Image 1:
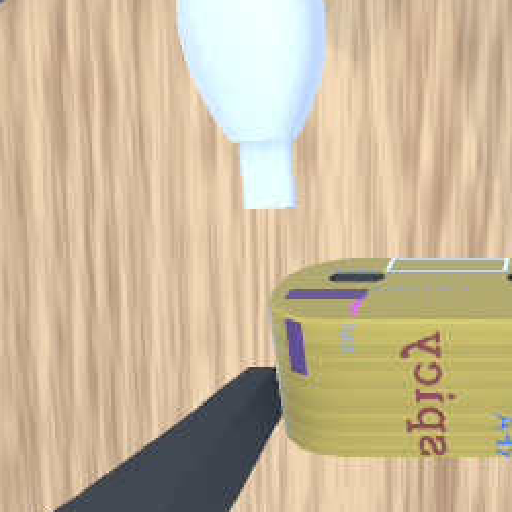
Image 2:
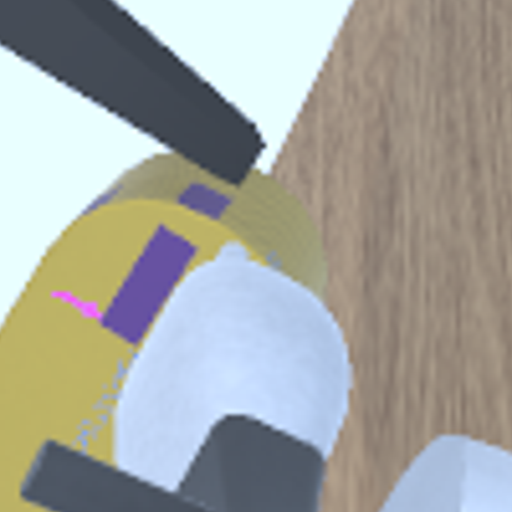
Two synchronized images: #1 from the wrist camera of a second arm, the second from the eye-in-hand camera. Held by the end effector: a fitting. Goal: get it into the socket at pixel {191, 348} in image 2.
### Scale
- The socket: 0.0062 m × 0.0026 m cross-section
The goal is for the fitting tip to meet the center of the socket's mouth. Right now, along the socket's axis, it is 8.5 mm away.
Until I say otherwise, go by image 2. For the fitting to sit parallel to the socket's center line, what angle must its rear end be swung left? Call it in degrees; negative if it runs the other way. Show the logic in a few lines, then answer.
Tip at (220, 278)
30 mm back along its center line: (238, 475)
If it were straight, that would be at (107, 431)
The difference has a component of 124.5 px right
At about 18.59 px/mm, that's 124.5 / 18.59 = 6.7 mm
Its rear end leans asin(6.7 / 30) = 13° that way, so its tip points left
Answer: 13
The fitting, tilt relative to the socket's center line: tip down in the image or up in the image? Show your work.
Tip at (220, 278)
30 mm back along its center line: (238, 475)
If it were straight, that would be at (107, 431)
The difference has a component of 48.7 px down in the image
At about 17.65 px/mm, that's 48.7 / 17.65 = 2.8 mm
Its rear end leans asin(2.8 / 30) = 5° that way, so its tip points up in the image
Answer: Up
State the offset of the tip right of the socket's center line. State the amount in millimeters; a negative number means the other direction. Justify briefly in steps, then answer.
Tip at (220, 278), socket at (191, 348)
Gap along the axis ≈ 8.5 mm
Pushed straight in, it lands at (244, 244)
Its miss has a component of 59.9 px right
Scale that way ≈ 14.44 px/mm
Offset = 59.9 / 14.44 = 4.1 mm
Answer: 4.1
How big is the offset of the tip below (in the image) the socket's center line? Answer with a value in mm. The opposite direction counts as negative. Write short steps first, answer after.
Tip at (220, 278), socket at (191, 348)
Gap along the axis ≈ 8.5 mm
Pushed straight in, it lands at (244, 244)
Its miss has a component of 104.6 px up in the image
Scale that way ≈ 13.99 px/mm
Offset = 104.6 / 13.99 = 7.5 mm
Answer: -7.5
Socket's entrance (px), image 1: (356, 277)
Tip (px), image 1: (270, 207)
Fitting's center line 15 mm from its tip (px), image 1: (257, 67)
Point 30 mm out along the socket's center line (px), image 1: (330, 3)
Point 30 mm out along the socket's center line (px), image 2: (80, 504)
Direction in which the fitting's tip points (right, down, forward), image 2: [-0.19, -0.40, 0.90]
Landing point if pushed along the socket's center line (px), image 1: (279, 279)
